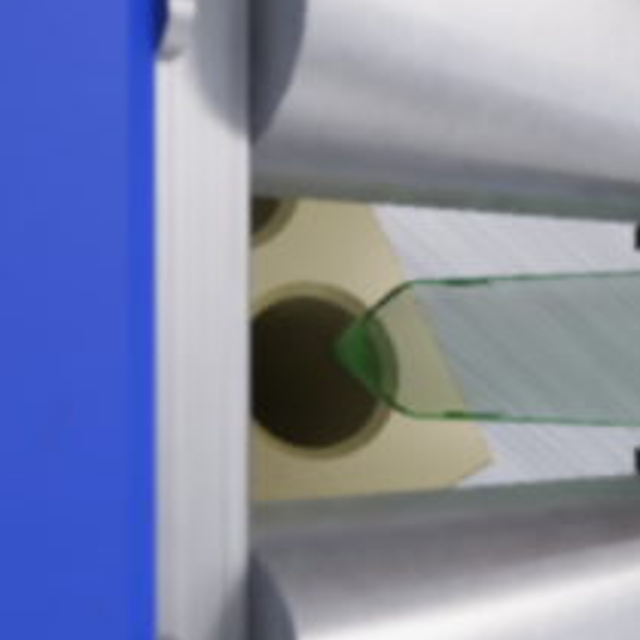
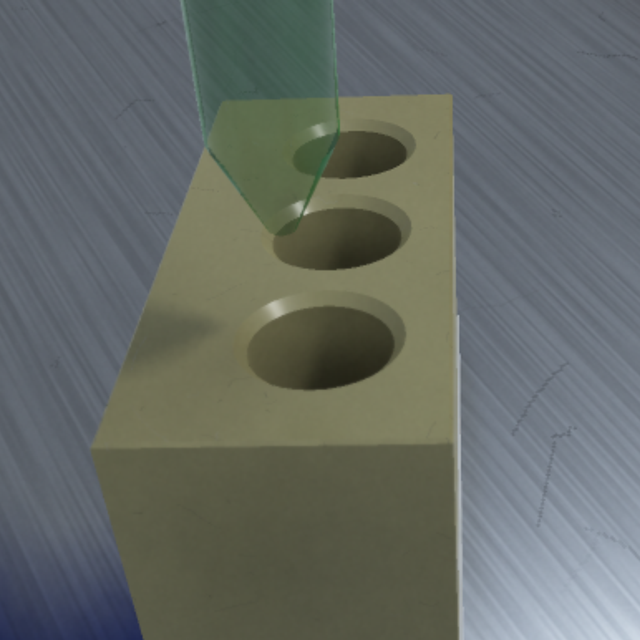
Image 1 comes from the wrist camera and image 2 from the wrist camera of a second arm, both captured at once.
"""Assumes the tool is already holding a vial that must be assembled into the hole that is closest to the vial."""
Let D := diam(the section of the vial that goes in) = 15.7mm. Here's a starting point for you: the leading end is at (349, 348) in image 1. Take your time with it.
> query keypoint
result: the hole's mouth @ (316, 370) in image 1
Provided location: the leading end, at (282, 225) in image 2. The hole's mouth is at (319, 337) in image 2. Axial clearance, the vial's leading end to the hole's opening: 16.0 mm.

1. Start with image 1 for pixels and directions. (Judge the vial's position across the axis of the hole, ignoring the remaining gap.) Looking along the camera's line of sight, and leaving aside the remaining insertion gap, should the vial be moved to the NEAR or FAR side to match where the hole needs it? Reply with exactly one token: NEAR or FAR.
FAR
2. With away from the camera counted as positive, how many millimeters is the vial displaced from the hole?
-3.5 mm
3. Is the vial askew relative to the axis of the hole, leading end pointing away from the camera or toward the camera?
Toward
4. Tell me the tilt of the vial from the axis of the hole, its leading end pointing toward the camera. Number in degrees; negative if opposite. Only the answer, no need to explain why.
4.0
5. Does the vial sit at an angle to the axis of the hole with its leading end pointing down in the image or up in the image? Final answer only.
Up
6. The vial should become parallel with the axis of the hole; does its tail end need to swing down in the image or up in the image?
Up
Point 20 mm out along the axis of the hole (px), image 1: (394, 343)
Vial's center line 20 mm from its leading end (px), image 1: (456, 348)
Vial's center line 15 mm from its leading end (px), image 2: (271, 125)
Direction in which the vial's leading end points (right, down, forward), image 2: [0.00, 0.65, 0.76]
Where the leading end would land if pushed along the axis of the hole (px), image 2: (295, 331)
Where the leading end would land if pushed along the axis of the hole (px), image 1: (288, 370)
